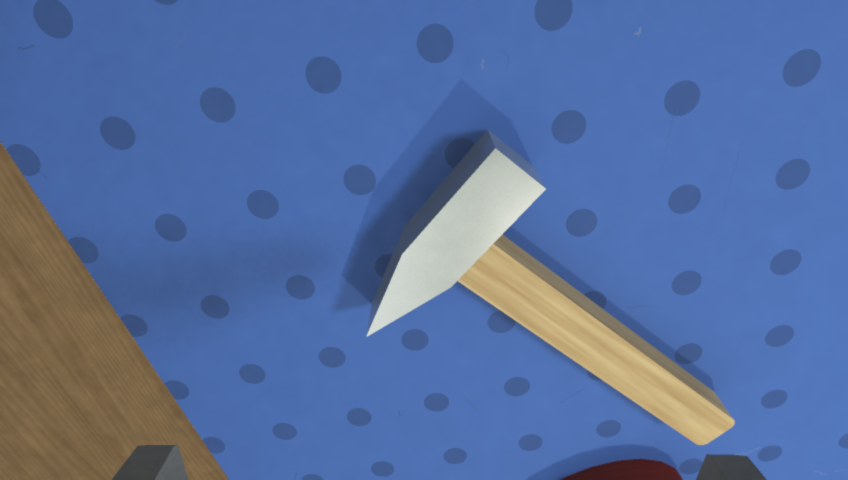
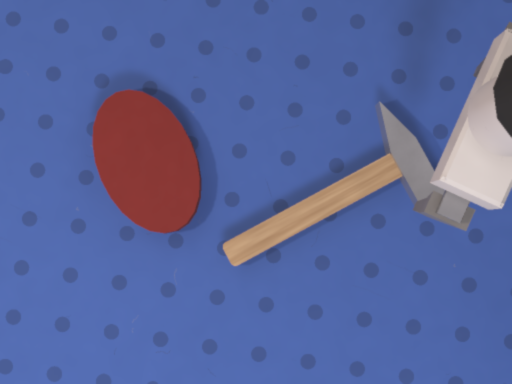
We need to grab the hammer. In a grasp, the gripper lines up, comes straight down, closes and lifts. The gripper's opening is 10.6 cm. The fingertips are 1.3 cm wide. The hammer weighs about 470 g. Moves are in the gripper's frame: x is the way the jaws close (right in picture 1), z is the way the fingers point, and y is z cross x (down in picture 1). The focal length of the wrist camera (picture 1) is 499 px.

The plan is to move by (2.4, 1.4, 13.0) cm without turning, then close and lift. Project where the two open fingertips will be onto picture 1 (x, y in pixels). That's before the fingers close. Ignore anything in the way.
(368, 235) and (603, 240)

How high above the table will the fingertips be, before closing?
0.6 cm

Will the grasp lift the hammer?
Yes
